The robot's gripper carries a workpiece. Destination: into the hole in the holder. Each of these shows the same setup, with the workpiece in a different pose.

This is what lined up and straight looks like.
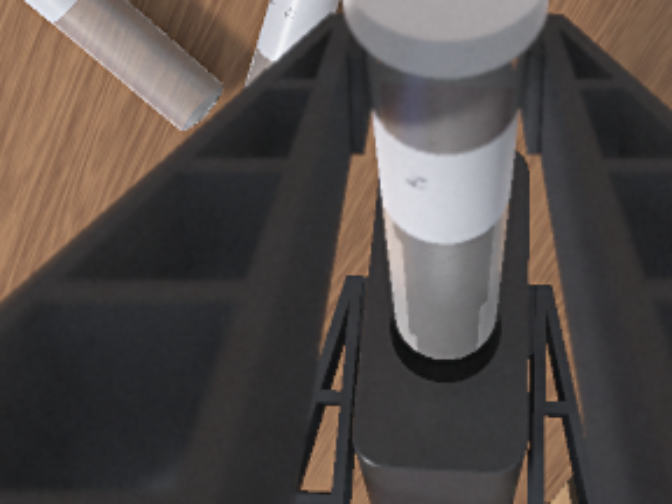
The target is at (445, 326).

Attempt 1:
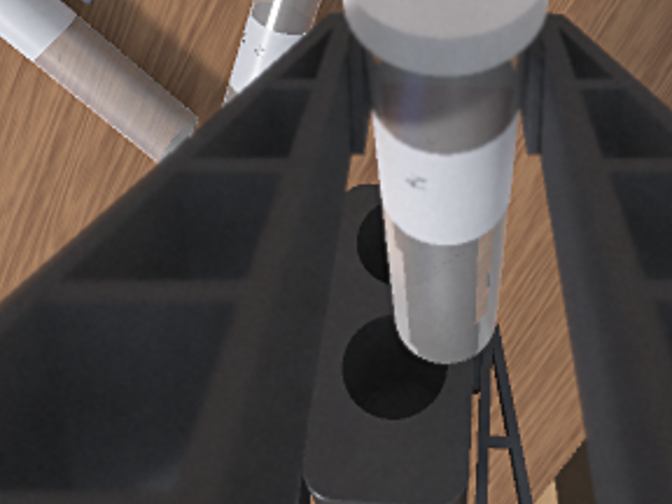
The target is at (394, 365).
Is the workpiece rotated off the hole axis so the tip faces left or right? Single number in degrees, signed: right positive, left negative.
0
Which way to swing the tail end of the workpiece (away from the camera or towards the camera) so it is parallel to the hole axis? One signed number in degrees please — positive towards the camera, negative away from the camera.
0
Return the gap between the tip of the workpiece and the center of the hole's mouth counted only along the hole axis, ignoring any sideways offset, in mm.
28 mm

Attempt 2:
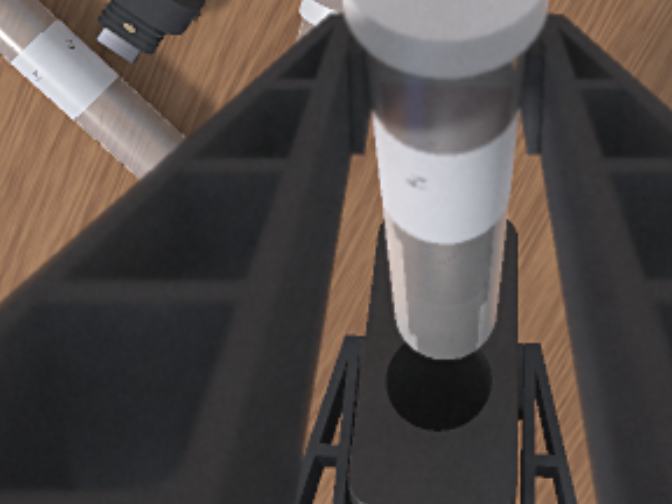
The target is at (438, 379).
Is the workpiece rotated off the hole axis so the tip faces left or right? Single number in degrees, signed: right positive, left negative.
0
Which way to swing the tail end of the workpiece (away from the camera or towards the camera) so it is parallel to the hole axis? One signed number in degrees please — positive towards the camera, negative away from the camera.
-9
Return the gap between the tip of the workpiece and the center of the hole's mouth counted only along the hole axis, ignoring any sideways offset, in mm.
30 mm

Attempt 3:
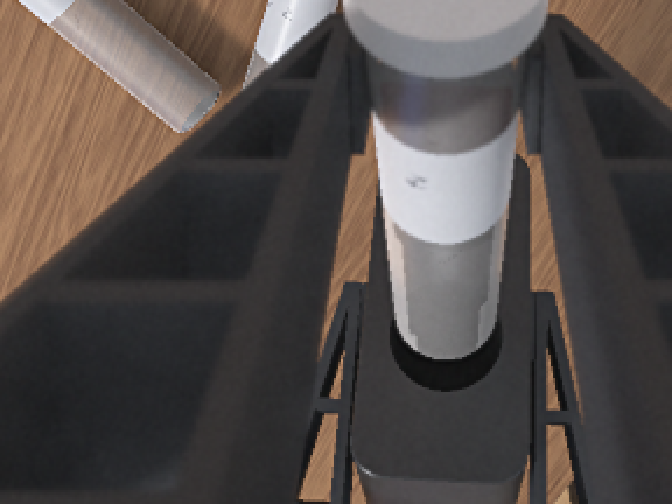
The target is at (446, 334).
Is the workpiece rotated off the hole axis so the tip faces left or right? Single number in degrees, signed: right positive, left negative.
0
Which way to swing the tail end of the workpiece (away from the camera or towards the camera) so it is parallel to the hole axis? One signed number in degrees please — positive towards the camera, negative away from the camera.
0
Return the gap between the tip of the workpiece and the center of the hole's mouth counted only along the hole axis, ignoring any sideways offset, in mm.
7 mm

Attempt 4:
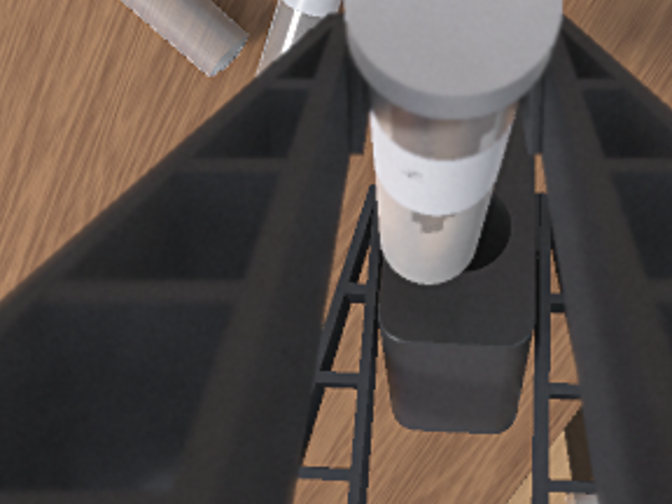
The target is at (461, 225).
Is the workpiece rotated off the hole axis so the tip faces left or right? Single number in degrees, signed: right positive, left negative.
-2
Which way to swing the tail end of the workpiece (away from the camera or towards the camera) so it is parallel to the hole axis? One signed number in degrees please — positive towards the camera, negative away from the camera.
-11
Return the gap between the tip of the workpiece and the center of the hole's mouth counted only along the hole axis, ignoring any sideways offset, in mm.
20 mm

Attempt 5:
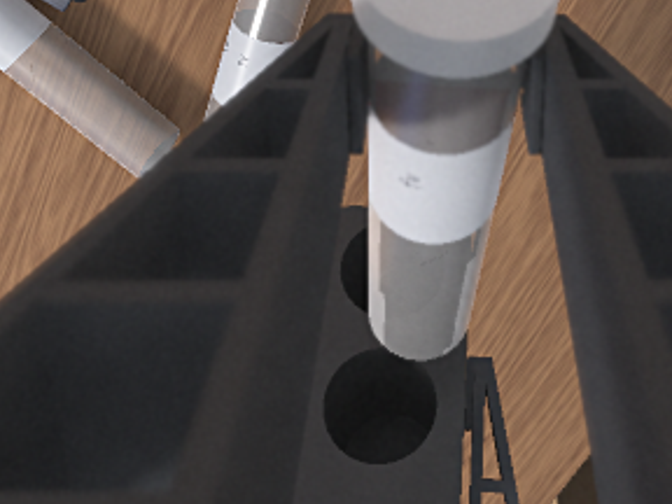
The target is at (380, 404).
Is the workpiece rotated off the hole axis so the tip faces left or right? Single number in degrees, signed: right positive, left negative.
-4
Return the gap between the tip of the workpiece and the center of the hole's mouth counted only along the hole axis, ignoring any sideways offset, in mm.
16 mm

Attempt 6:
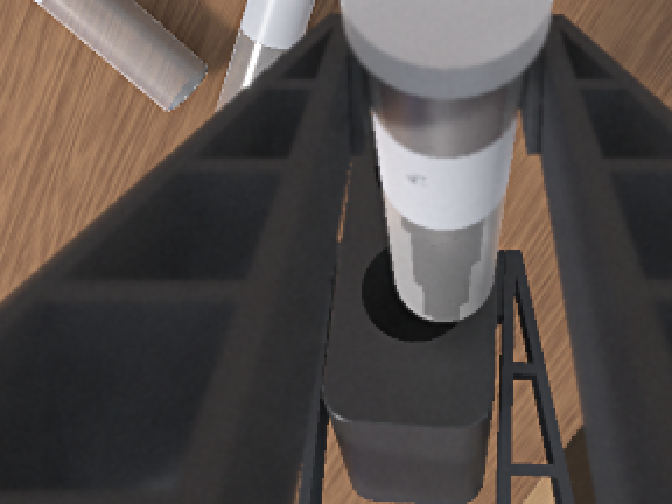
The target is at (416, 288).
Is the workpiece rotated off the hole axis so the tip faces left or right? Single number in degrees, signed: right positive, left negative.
0
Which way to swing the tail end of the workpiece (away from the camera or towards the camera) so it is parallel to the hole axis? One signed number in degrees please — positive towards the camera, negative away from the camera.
-6
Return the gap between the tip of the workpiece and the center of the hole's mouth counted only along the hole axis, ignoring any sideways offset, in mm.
10 mm
